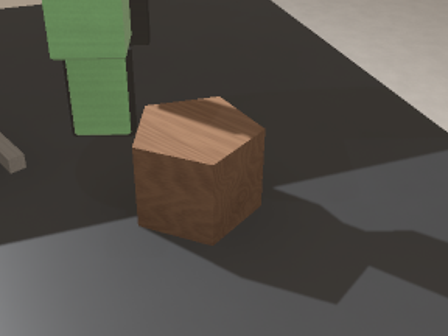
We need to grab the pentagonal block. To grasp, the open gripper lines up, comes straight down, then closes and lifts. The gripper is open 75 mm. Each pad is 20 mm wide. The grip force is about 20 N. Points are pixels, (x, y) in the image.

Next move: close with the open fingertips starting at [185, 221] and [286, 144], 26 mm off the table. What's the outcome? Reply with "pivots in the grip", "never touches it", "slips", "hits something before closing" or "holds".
holds
